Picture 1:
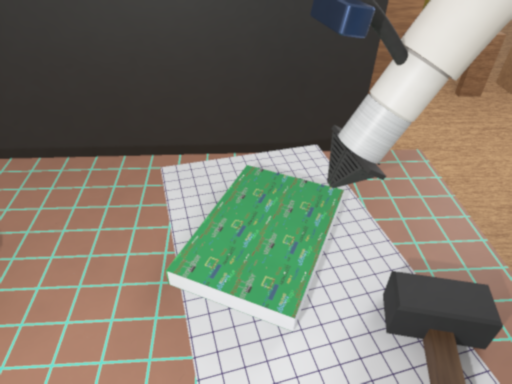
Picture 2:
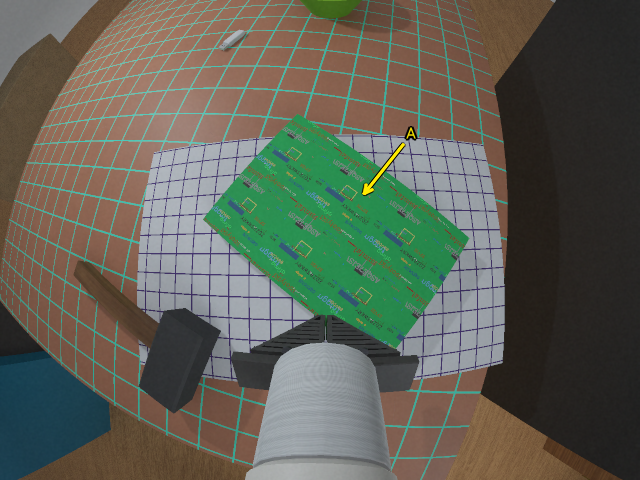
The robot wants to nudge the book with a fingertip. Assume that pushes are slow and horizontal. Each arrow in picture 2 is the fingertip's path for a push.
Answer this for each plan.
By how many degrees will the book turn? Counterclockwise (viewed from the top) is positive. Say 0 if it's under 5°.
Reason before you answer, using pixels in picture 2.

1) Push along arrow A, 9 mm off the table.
Center of mass: (337, 230)
Path: (403, 144) to (364, 193)
Looking along the push, its line passes 2 mm right of the center of mass.
That leaves almost no lever to turn it.
Answer: 0
